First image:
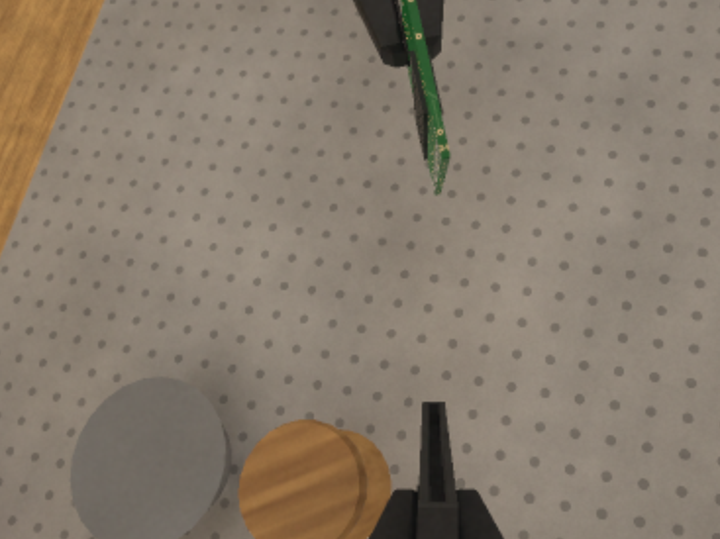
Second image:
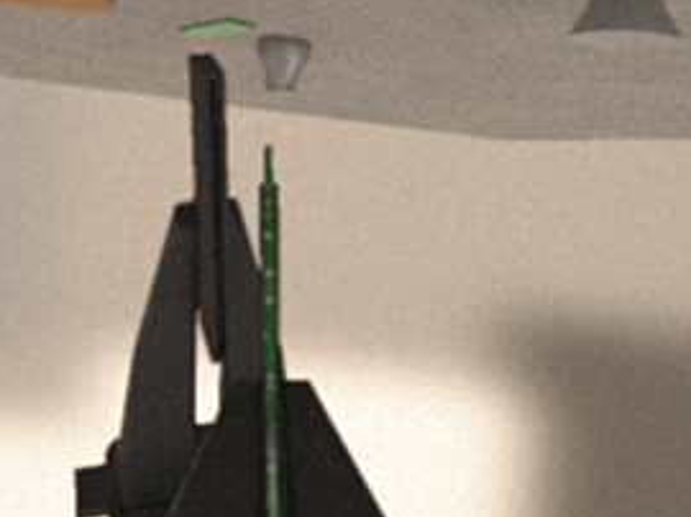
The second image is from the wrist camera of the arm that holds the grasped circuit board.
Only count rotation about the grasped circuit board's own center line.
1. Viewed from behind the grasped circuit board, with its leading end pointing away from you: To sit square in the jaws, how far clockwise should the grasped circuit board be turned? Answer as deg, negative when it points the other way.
-0.1
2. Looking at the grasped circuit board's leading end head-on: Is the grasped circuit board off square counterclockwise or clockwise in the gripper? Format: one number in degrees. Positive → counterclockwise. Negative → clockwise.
0.1
